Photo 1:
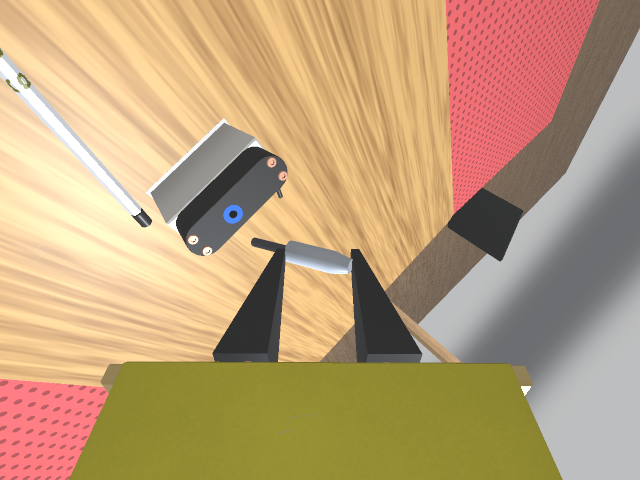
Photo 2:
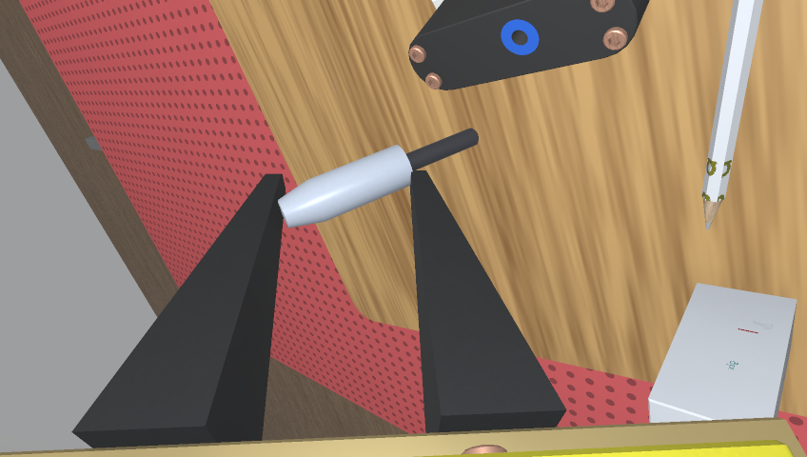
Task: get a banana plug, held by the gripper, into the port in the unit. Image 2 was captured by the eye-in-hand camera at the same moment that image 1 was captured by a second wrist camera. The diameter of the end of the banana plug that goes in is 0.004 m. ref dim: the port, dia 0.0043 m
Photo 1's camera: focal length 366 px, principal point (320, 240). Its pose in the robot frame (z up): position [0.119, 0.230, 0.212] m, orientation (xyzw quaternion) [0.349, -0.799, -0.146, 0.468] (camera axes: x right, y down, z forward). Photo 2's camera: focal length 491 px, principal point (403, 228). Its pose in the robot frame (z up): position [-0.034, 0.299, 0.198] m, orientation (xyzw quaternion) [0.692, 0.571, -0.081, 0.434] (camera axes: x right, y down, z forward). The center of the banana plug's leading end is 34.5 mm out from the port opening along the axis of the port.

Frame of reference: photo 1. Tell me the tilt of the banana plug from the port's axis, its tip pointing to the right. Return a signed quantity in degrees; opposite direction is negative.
-34.0
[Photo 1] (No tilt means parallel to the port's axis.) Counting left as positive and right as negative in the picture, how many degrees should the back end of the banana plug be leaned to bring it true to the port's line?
34.0°
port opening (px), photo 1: (233, 214)
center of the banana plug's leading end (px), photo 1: (252, 241)
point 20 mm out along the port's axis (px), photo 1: (247, 228)
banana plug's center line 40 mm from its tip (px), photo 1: (338, 263)
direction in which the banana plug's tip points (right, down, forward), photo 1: [-0.90, -0.21, 0.38]
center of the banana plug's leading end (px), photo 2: (475, 135)
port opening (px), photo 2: (519, 37)
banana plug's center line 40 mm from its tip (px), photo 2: (305, 205)
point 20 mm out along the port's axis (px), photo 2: (489, 87)
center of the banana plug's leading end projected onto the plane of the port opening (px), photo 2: (529, 42)
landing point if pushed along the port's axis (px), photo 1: (227, 214)
